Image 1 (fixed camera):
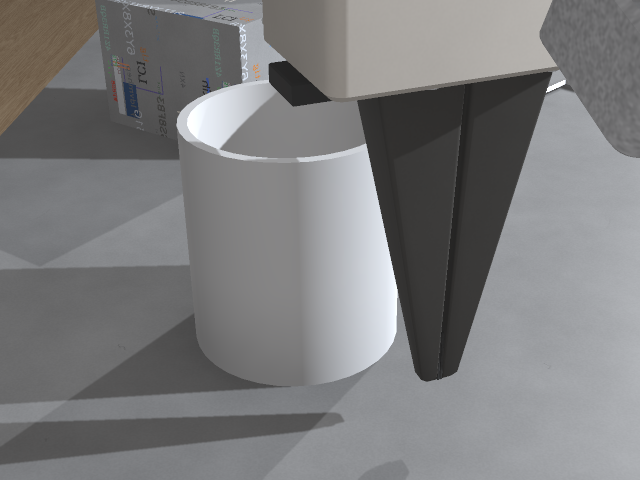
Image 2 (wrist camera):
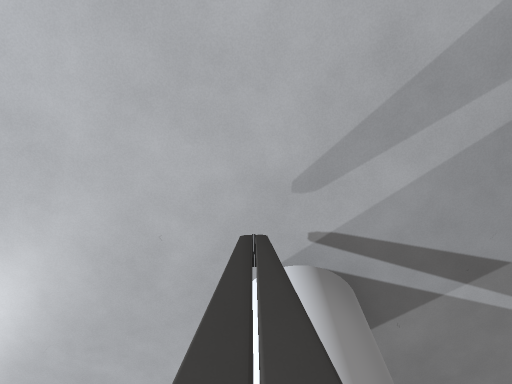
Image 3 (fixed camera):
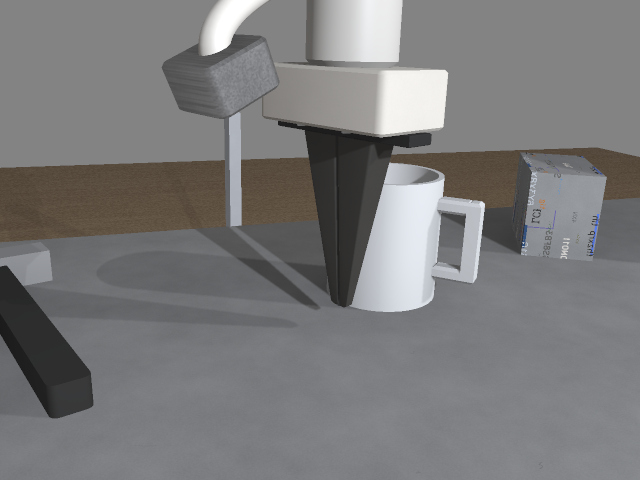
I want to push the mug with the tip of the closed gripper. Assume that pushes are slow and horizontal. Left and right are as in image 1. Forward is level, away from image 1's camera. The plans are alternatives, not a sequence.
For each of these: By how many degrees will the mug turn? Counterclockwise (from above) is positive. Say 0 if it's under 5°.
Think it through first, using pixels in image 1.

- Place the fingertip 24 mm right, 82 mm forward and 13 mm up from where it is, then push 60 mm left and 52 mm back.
Center of mass: [306, 236]
Path: [476, 221] to [322, 294]
Looking along the push, its line passes 25 mm left of the center of mass.
Pushing on the left turns it clockwise.
Answer: -44

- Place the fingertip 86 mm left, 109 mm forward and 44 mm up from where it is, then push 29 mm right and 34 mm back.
Center of mass: [306, 236]
Path: [198, 126] to [268, 159]
Looking along the push, its line passes 1 mm left of the center of mass.
That leaves almost no lever to turn it.
Answer: 0

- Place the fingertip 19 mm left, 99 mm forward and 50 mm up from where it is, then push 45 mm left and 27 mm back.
Center of mass: [306, 236]
Path: [366, 118] to [246, 147]
Looking along the push, its line passes 24 mm right of the center of mass.
Pushing on the right turns it counterclockwise.
Answer: 37
